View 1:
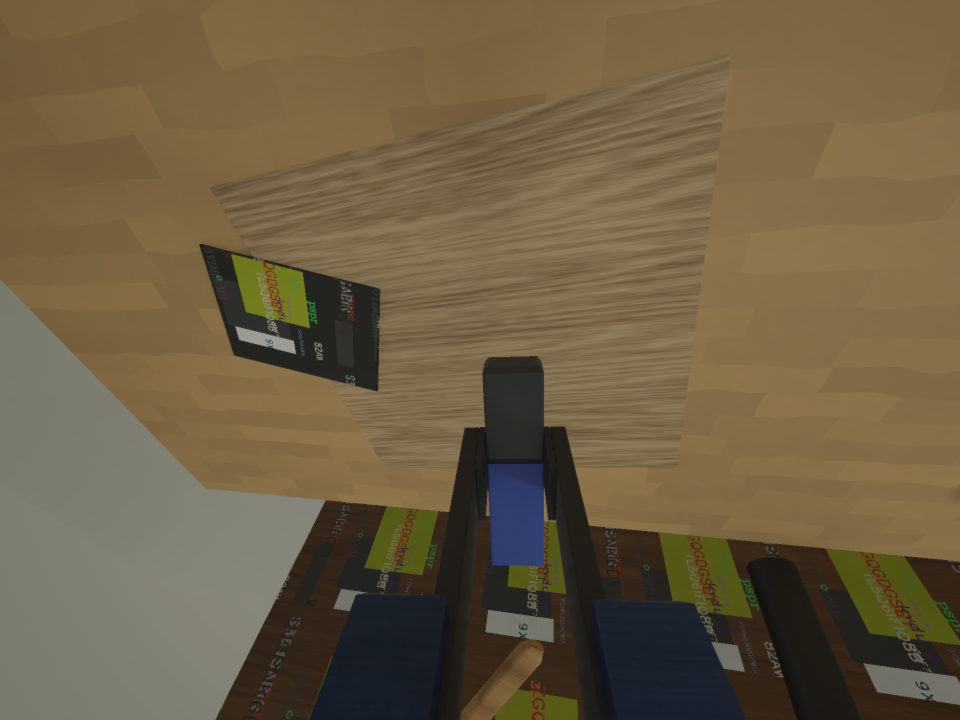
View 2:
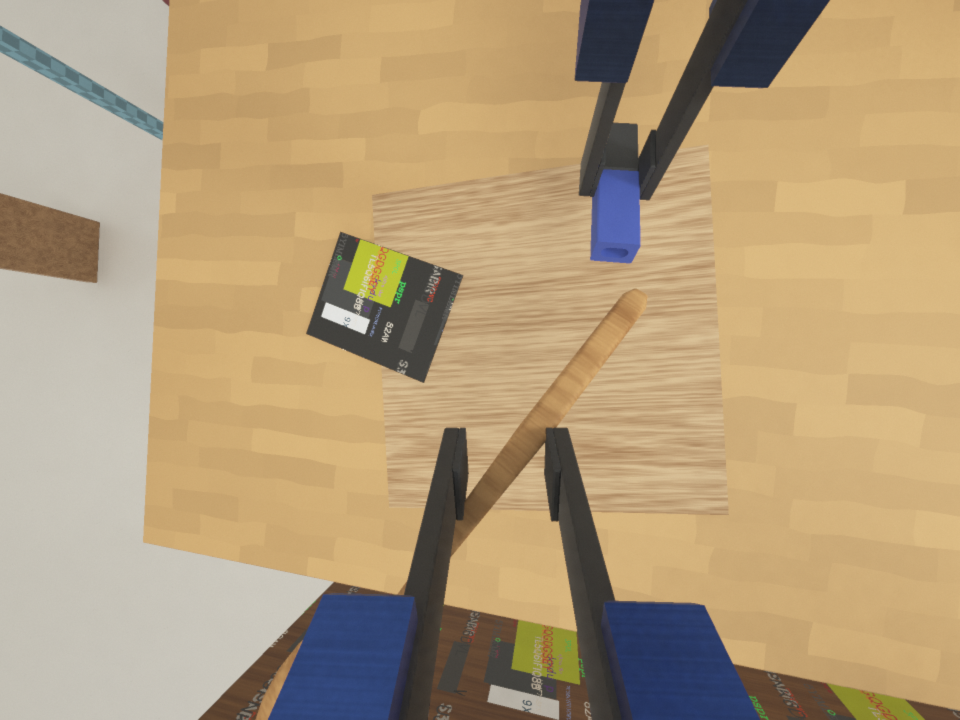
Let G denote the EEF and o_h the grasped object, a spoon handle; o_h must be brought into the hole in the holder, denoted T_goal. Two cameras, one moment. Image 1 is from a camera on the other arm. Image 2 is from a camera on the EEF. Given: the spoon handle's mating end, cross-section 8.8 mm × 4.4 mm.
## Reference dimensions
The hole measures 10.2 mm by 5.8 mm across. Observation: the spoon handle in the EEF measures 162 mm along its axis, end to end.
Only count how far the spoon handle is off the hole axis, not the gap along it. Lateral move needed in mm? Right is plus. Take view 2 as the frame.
-8.5 mm

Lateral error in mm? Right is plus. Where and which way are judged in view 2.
8.5 mm

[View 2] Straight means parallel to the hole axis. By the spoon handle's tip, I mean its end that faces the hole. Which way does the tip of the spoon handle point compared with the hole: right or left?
Right

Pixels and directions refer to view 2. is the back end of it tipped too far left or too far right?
left

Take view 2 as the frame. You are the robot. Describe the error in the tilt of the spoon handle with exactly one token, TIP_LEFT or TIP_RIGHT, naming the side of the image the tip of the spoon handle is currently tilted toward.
TIP_RIGHT

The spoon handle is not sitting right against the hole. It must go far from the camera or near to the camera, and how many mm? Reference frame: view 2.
Far from the camera, by 10.0 mm.

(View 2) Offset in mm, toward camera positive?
10.0 mm
